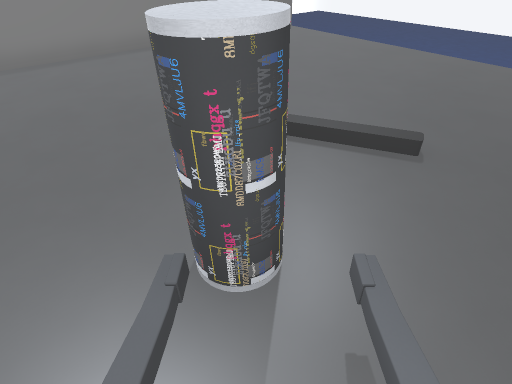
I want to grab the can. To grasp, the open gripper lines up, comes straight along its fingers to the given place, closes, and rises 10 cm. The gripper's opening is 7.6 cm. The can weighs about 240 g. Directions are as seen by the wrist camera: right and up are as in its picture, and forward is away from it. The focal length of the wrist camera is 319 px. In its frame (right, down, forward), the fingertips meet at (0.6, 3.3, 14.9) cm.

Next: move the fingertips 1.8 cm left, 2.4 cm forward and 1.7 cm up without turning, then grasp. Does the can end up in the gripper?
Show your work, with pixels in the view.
Open fingertips: (165, 220) and (304, 220)
Their height above the table: 3.4 cm
Way in: clear.
The fingers overlap it by 2.1 cm from their tips.
Width at the pads: 5.0 cm
Once gripped, the pads press on it about 10° from head-on.
Weight: about 240 g
Center of mass: (231, 163)
The pads can hold that.
Answer: Yes.
